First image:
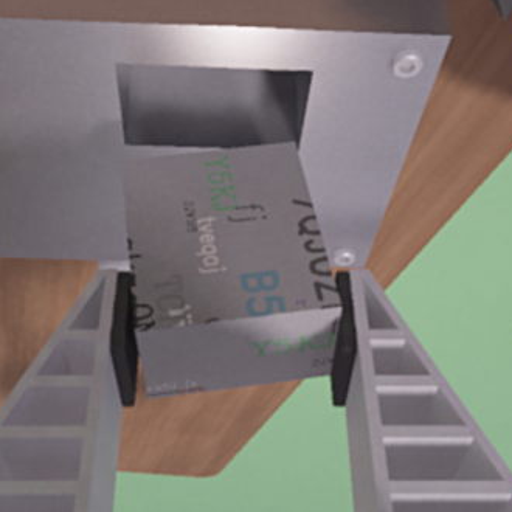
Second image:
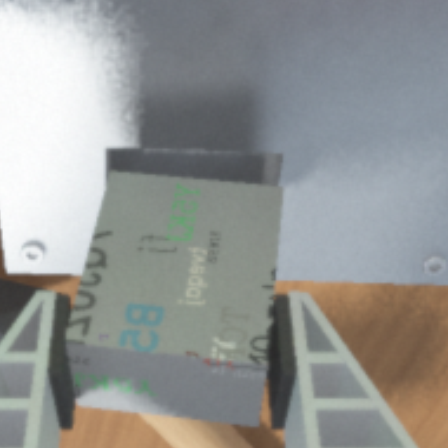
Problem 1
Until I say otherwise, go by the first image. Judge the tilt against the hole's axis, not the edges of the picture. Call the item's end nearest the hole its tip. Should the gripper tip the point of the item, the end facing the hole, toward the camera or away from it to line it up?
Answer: Toward the camera

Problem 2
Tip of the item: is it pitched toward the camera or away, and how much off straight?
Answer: Away, 11°

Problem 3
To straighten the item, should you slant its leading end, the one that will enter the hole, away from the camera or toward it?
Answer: toward

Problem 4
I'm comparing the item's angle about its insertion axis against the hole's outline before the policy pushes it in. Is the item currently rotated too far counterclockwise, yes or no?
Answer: Yes.

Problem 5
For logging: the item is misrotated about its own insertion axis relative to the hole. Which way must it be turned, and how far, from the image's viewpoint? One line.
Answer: clockwise 3 degrees

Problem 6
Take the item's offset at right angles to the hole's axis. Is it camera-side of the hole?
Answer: No.

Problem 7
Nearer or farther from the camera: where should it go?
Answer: nearer

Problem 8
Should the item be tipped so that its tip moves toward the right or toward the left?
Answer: Its tip should move toward the right.

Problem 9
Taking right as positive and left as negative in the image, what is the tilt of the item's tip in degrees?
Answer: -8°

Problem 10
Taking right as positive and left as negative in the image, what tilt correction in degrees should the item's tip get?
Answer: 8°
